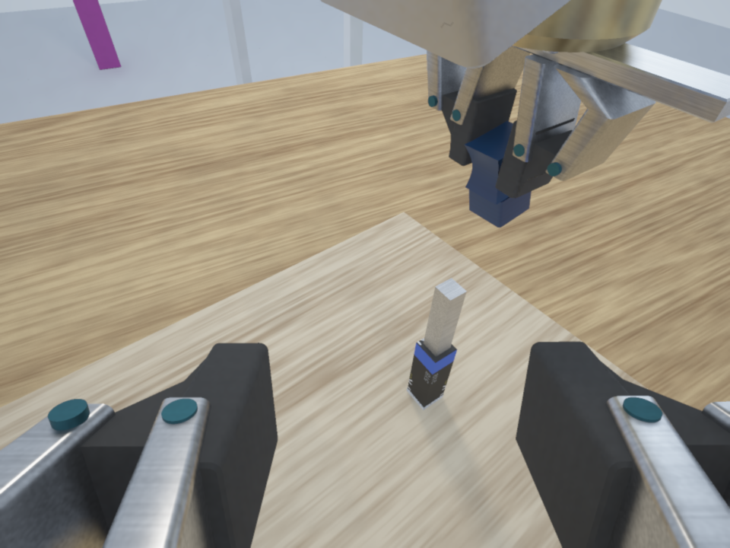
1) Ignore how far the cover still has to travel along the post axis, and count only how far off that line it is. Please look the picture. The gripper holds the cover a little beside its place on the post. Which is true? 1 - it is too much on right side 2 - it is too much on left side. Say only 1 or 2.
1
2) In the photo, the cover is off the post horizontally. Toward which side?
The right side
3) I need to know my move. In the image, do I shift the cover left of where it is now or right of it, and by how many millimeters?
Left of it, 12.1 mm
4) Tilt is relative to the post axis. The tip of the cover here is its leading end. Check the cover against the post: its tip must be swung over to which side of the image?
Left
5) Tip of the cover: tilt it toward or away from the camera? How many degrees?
Toward, 6°
